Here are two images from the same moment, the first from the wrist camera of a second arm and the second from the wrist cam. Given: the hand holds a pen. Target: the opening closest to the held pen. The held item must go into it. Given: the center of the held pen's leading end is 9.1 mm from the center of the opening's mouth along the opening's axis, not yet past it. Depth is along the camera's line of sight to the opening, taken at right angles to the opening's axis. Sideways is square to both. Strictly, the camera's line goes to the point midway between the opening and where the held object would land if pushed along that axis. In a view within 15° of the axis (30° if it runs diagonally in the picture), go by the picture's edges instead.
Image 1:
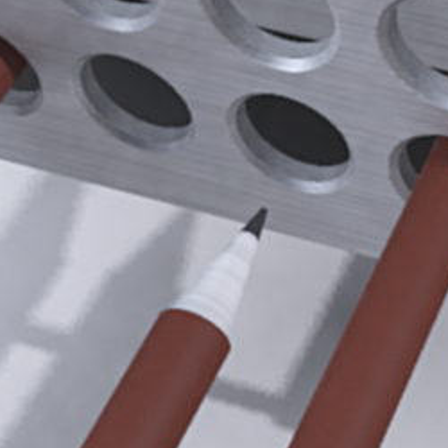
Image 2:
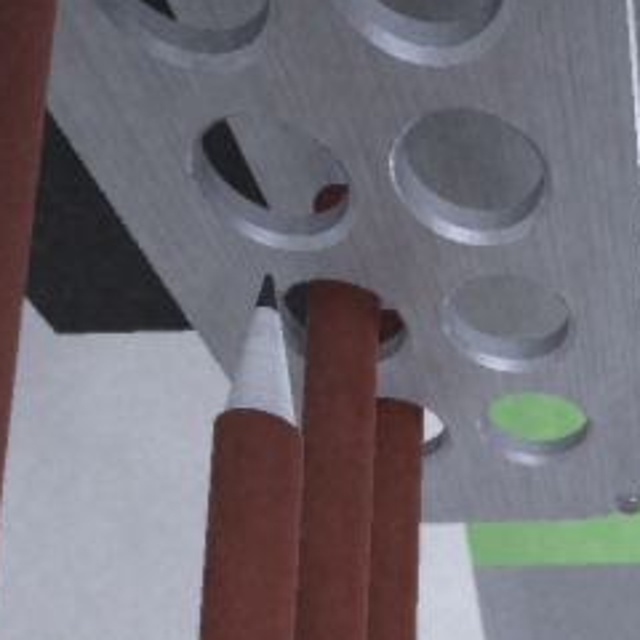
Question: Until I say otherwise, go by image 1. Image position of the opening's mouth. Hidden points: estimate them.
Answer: (289, 144)
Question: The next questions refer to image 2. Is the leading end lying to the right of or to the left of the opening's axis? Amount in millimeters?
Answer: 0.0 mm
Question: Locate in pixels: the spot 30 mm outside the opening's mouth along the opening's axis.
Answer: (257, 467)
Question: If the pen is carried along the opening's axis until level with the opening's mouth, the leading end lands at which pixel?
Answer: (274, 196)
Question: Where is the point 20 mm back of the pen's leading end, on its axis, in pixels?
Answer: (257, 465)
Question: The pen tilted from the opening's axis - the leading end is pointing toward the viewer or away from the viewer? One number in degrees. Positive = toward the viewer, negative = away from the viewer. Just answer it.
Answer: -0.1
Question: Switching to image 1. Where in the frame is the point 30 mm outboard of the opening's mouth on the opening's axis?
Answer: (166, 360)
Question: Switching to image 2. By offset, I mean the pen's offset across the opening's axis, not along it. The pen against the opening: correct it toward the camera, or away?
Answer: toward the camera
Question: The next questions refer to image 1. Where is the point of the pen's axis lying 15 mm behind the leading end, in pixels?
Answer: (202, 318)
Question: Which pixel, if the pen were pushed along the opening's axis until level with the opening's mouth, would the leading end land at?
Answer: (298, 149)
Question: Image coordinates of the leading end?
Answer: (264, 209)
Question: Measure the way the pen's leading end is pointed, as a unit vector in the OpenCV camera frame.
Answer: [0.31, -0.74, 0.59]
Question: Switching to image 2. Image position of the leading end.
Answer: (269, 277)
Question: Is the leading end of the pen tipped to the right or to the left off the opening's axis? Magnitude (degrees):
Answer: 0.1° left
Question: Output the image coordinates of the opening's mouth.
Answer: (275, 187)
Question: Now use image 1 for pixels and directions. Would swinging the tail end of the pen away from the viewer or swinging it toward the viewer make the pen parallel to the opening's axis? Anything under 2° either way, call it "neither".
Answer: neither
